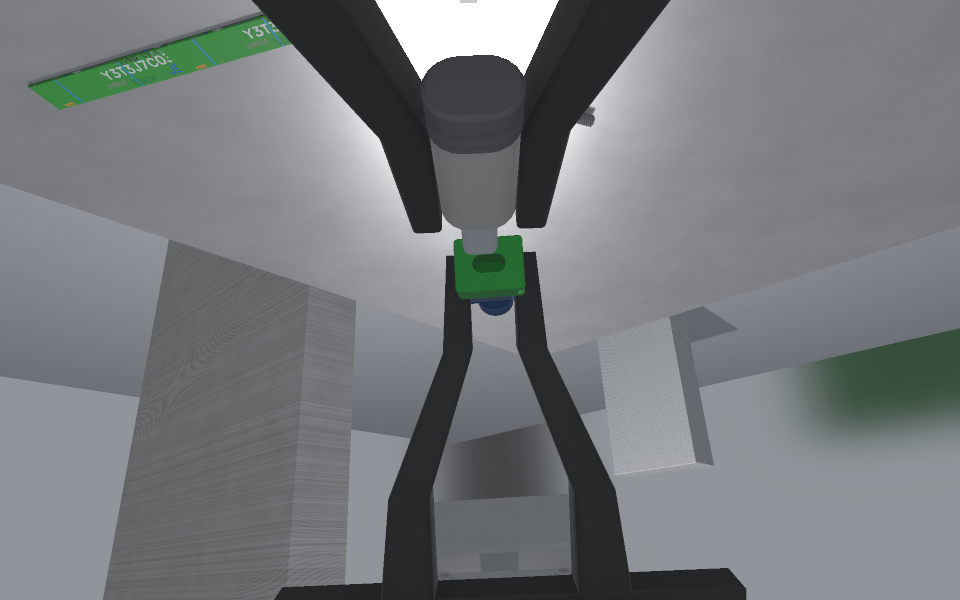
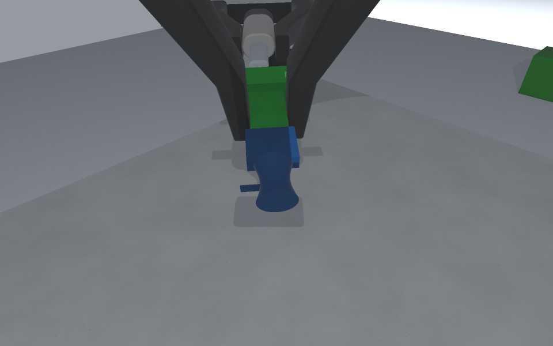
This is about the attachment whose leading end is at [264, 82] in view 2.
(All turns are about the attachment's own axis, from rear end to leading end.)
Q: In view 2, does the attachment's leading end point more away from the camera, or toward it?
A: Away

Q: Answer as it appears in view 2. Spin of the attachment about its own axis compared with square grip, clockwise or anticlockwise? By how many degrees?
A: Clockwise, 0.7°

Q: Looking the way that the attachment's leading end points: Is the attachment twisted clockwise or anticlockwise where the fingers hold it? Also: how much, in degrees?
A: Clockwise, 0.7°
